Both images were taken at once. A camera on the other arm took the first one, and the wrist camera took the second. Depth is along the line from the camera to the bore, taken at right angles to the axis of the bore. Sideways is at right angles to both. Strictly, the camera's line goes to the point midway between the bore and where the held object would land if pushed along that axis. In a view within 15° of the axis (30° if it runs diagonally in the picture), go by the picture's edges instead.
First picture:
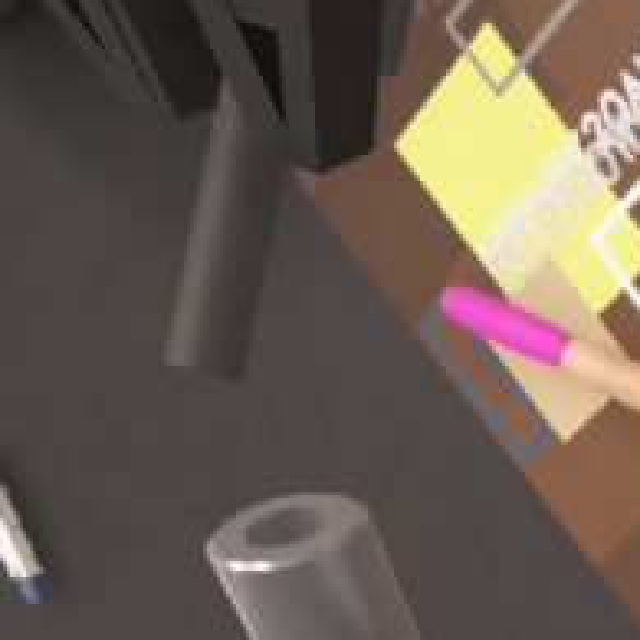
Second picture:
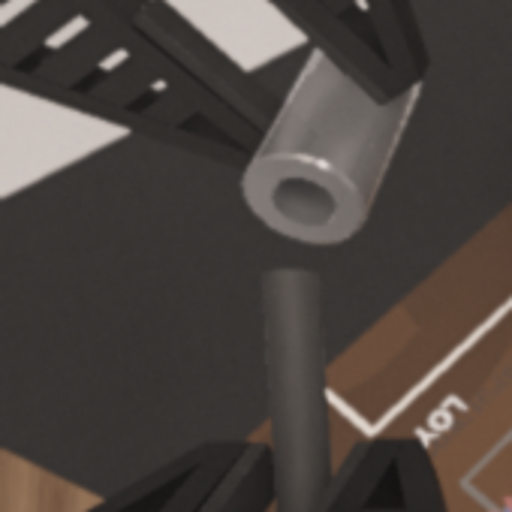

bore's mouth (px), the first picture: (287, 526)
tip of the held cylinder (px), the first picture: (204, 372)
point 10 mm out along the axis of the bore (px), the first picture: (223, 389)
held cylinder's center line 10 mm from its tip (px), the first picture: (237, 214)
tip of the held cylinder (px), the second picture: (291, 276)
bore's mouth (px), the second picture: (304, 202)
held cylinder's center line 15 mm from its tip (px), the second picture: (302, 453)
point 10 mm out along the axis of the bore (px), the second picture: (270, 271)
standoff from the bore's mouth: 10.7 mm
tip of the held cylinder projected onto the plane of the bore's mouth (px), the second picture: (325, 202)
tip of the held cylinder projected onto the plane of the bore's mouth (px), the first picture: (273, 518)
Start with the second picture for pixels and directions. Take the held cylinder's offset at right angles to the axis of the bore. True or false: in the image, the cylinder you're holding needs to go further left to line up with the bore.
True
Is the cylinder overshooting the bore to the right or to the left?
right
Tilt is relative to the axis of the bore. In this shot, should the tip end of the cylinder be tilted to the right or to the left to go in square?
It should be tilted to the right.
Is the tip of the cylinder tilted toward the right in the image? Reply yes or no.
no
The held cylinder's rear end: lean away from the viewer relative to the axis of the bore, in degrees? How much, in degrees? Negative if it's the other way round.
29
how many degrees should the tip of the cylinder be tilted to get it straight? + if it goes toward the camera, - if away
-29°
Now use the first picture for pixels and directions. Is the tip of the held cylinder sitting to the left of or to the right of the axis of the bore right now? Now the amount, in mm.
left, 0.6 mm
